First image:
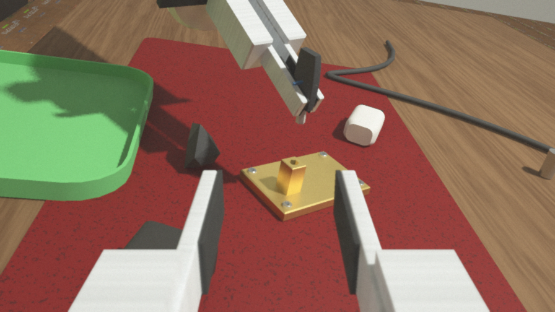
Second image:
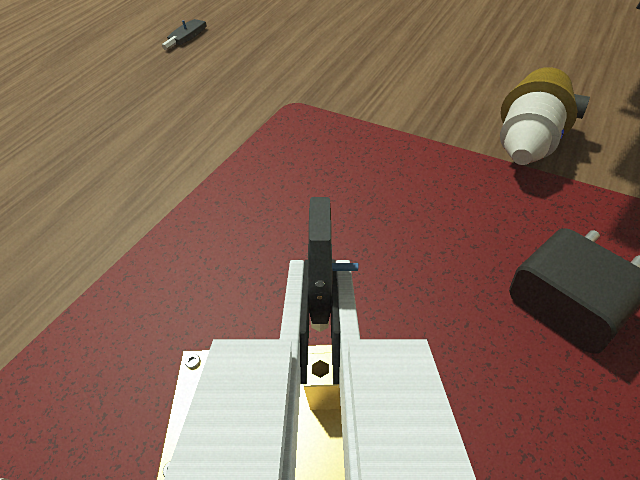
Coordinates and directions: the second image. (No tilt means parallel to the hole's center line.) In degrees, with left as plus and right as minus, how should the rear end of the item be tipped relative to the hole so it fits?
+5°
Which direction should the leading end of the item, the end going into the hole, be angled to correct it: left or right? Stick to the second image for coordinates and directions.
right
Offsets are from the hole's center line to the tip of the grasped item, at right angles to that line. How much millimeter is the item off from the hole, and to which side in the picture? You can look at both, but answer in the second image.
2.5 mm to the right
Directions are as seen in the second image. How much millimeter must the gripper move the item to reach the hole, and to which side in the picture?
2.5 mm to the left
